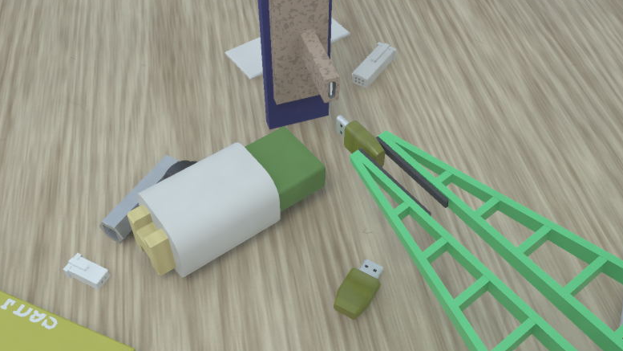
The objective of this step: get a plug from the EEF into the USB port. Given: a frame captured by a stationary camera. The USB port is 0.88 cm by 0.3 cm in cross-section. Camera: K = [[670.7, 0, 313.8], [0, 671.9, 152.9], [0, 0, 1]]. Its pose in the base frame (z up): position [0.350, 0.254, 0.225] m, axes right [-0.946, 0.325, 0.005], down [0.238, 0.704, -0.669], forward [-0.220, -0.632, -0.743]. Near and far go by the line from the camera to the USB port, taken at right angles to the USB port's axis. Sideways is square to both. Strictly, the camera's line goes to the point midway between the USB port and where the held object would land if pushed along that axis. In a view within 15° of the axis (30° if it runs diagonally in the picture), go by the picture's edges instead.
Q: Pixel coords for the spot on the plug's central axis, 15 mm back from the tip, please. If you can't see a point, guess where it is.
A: (363,146)
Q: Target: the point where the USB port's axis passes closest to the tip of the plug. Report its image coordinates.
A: (342,110)
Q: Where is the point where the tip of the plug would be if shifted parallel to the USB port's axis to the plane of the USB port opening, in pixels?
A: (328,102)
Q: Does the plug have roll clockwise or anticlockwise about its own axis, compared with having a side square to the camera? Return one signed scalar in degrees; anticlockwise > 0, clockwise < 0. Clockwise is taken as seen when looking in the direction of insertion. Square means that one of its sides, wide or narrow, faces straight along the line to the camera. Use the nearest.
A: -31.5
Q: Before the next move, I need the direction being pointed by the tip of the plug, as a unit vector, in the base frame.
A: [0.31, -0.95, 0.00]
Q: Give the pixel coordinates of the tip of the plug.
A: (338,122)
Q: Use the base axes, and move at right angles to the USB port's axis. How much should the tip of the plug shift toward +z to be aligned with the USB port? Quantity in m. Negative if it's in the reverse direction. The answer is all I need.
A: 0.0061
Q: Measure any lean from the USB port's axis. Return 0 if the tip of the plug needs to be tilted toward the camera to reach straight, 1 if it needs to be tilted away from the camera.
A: 1
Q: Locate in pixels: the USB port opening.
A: (332,90)
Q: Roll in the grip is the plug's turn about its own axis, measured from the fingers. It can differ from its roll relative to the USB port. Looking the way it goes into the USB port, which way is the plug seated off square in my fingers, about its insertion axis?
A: Clockwise
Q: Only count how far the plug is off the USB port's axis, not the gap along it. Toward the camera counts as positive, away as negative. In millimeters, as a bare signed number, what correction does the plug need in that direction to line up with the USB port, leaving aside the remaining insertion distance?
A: 5.2
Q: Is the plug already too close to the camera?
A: No
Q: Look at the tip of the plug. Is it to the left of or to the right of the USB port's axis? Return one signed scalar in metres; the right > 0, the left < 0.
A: -0.0036
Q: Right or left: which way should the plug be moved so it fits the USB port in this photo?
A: right
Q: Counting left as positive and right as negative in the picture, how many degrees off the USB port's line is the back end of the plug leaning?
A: -16.7°
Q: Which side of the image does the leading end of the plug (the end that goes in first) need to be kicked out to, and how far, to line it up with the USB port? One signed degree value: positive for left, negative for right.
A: -16.7°
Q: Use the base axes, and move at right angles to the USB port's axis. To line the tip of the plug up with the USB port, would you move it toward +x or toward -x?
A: -x
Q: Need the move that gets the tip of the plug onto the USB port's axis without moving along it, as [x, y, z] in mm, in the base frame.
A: [-1.5, 0.0, 6.1]
